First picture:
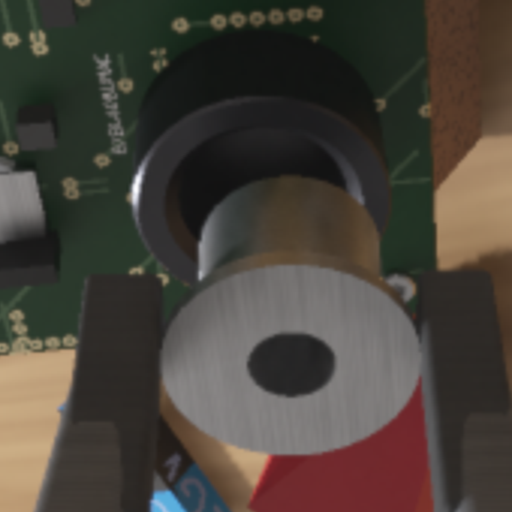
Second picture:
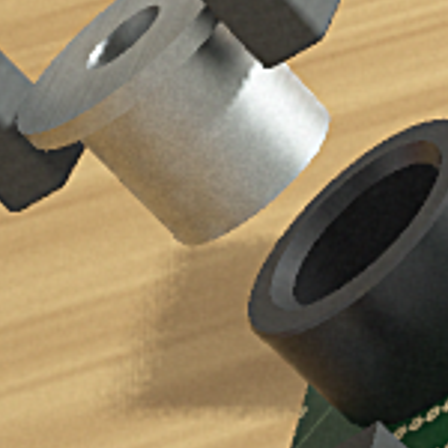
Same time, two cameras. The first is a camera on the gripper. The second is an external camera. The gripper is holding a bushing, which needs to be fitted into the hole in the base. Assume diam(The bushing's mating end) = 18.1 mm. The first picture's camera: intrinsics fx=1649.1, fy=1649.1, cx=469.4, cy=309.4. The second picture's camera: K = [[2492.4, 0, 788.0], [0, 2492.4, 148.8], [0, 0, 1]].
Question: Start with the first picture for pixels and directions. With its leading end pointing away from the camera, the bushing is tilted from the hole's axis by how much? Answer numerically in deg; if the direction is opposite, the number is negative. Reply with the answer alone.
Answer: -1
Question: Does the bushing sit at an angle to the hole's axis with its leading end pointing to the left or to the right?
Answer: right
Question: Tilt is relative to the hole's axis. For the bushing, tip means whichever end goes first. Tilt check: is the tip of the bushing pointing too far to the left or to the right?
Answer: right
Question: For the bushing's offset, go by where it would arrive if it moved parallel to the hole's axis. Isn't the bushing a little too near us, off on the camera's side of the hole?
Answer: Yes
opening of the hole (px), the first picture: (264, 207)
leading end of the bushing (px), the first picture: (290, 247)
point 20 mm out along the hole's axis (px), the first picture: (271, 327)
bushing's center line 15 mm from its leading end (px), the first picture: (291, 346)
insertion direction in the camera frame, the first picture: [-0.13, -0.64, 0.76]
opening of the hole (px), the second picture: (355, 223)
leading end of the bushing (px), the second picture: (252, 174)
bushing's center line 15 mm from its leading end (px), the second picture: (143, 58)
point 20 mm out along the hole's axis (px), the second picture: (208, 78)
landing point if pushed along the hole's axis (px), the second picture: (331, 251)
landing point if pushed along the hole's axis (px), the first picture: (285, 186)
